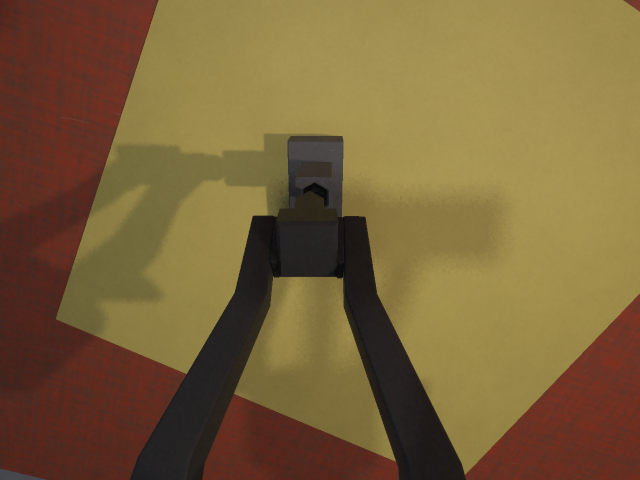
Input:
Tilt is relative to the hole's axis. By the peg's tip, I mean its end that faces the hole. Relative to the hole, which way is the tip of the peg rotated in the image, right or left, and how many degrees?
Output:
Left, 2 degrees

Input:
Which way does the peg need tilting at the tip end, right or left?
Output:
Right

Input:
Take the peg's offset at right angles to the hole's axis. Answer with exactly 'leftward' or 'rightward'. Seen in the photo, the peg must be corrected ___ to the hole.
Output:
rightward
